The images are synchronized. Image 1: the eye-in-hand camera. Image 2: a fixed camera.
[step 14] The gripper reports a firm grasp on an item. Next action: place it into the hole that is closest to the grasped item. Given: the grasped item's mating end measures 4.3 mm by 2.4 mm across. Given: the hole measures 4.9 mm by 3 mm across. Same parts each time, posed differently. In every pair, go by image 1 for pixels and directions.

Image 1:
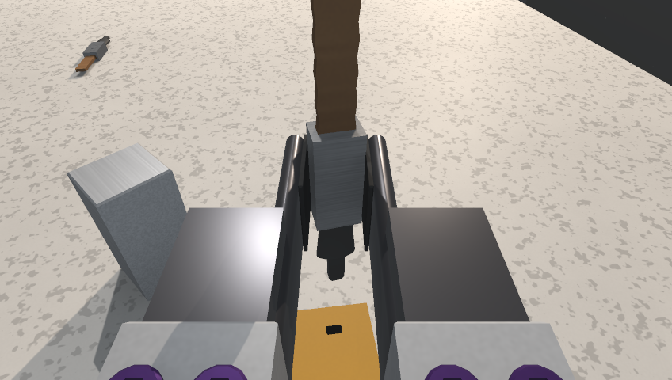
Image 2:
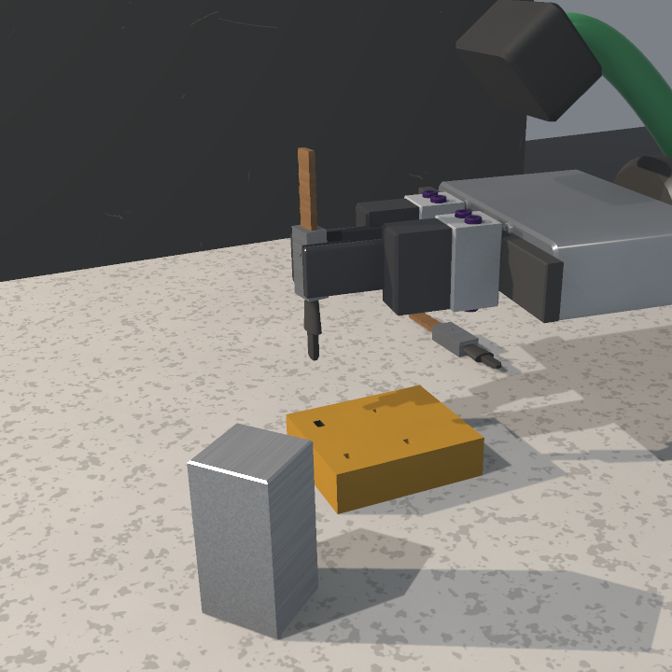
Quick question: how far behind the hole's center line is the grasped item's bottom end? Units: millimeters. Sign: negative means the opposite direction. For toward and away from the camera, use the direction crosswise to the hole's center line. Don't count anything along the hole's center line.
1

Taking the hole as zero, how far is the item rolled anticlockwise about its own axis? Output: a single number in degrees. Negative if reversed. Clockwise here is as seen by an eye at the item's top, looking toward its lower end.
6

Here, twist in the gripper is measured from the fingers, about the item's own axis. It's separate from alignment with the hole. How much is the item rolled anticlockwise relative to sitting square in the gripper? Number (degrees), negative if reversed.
14

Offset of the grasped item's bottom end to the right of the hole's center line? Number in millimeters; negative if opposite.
1

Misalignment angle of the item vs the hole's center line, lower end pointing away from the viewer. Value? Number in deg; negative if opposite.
0

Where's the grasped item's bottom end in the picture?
(335, 278)

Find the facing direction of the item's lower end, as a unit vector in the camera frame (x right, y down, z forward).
[0.00, 0.76, 0.65]

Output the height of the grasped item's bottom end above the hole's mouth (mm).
26

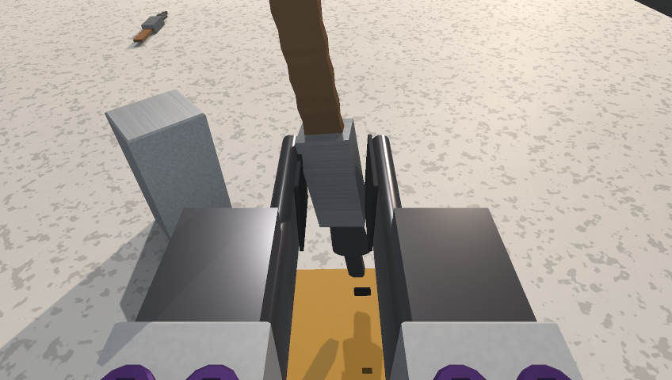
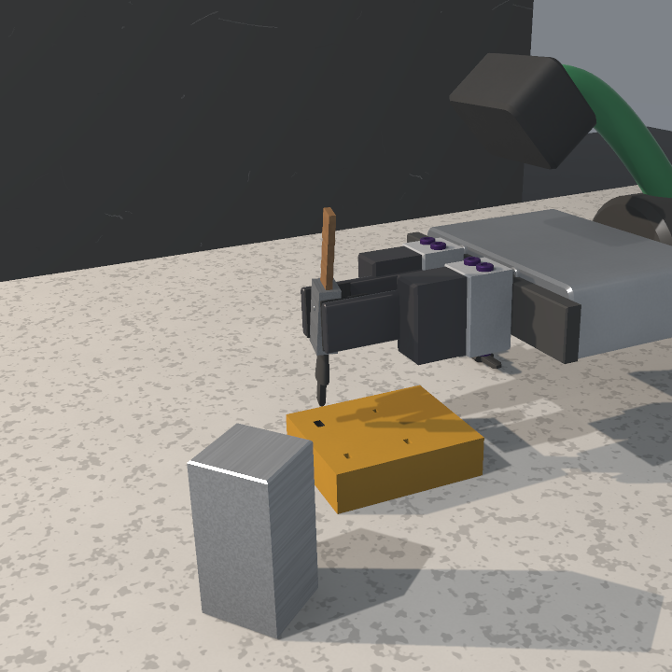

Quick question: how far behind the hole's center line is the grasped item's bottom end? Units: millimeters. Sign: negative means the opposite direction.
-1

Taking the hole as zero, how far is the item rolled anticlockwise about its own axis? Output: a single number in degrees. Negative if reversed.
-9

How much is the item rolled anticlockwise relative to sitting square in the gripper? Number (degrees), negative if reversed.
-9

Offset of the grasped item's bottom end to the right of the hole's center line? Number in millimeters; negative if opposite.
-1

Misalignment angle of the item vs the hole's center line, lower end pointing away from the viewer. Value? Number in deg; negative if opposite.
1

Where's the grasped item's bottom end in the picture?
(357, 275)

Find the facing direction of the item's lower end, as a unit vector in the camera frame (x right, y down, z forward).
[0.17, 0.73, 0.66]

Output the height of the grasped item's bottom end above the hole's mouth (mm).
8

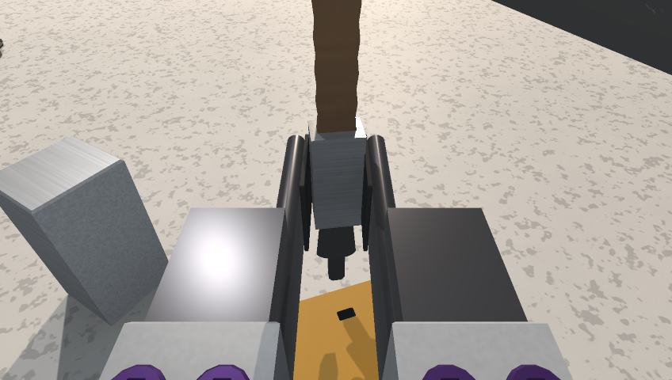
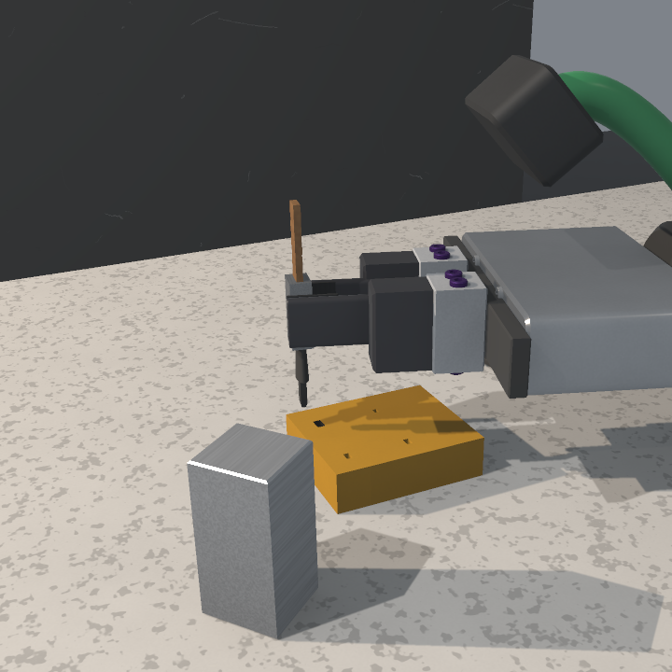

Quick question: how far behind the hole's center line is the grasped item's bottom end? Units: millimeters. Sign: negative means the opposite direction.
5

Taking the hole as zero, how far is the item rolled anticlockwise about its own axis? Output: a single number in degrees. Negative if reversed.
-12

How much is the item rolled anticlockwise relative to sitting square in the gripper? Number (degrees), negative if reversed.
8

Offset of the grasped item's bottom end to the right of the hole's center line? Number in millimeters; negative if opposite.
-3

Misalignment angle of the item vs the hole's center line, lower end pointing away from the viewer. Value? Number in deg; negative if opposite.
0

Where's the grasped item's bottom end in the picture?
(336, 278)

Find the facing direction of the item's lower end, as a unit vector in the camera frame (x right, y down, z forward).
[0.00, 0.76, 0.65]

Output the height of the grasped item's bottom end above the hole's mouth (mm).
9

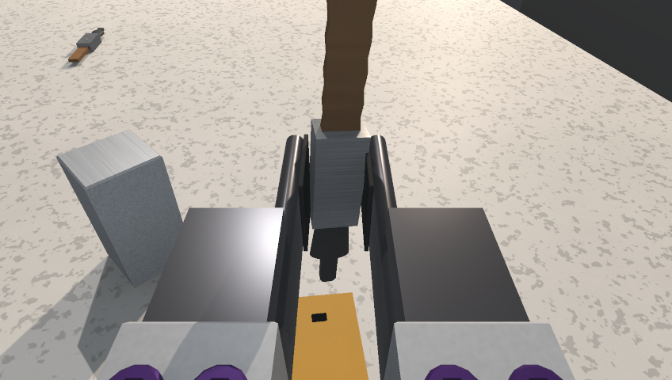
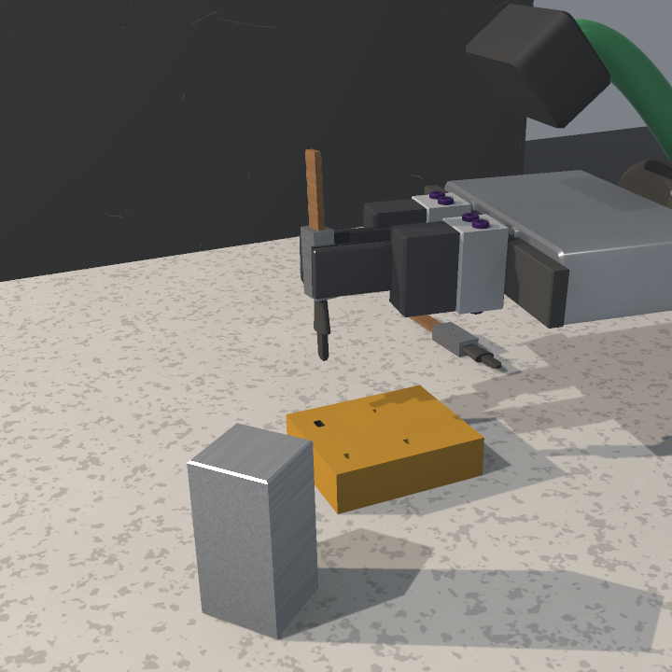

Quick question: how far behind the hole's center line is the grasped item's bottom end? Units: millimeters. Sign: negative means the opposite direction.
-3

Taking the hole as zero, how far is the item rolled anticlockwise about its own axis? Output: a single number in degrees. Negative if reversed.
3

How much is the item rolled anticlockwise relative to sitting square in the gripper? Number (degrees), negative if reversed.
10

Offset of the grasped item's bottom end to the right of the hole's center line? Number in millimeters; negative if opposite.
2

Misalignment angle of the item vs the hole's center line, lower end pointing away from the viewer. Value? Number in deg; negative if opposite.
0

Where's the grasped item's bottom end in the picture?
(327, 279)

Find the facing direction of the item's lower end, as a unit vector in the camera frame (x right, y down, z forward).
[-0.07, 0.77, 0.64]

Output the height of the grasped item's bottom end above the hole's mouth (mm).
24

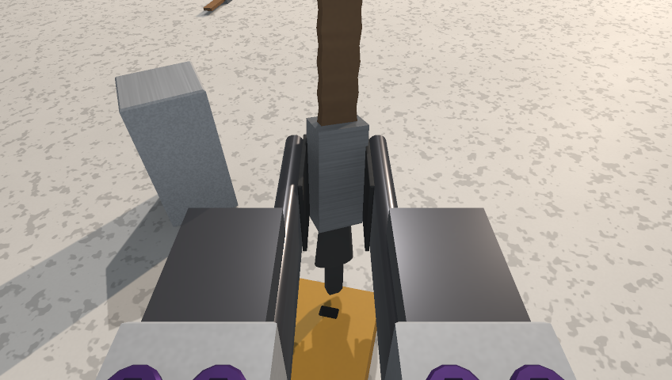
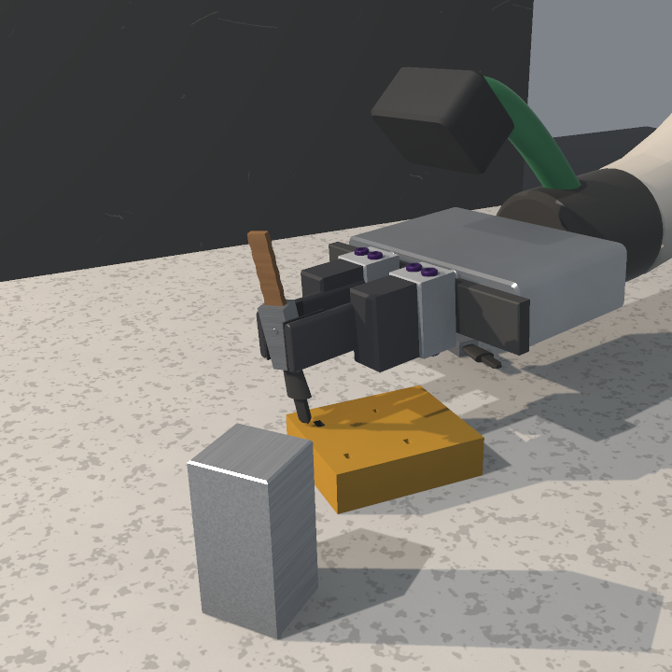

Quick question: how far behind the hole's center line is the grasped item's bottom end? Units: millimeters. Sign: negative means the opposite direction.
5

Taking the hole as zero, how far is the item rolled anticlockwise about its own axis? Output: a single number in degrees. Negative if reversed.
36

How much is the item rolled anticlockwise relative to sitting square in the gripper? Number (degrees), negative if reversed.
22

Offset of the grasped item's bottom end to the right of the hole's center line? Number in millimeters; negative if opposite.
2

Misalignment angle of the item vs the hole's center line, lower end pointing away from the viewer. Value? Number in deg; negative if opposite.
-10

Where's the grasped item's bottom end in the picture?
(333, 291)

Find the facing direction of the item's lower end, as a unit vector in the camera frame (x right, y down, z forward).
[-0.02, 0.85, 0.53]

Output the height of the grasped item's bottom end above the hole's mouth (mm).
2
